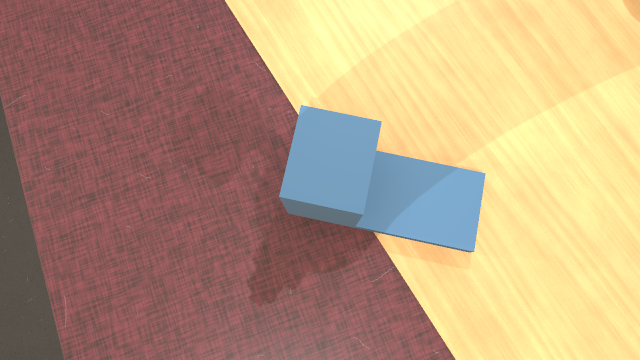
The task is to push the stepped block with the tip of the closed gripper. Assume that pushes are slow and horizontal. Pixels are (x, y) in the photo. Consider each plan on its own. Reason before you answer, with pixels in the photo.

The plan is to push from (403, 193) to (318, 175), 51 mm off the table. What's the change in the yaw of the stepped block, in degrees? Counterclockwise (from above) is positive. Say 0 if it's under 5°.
Center of mass: (349, 178)
Looking along the push, its line passes 7 mm left of the center of mass.
Pushing on the left turns it clockwise.
Answer: -20

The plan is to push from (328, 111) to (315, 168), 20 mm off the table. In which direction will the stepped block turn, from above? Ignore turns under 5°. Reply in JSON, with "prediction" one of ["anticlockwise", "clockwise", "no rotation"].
Center of mass: (349, 178)
Looking along the push, its line passes 23 mm right of the center of mass.
Pushing on the right turns it counterclockwise.
Answer: {"prediction": "anticlockwise"}

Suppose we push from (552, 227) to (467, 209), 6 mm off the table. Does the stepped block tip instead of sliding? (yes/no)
Center of mass: (349, 178)
The push is 6 mm up, and the edge of the base is 36 mm past the center of mass.
Tipping takes table friction over about 6.0, and most tables have less.
Answer: no
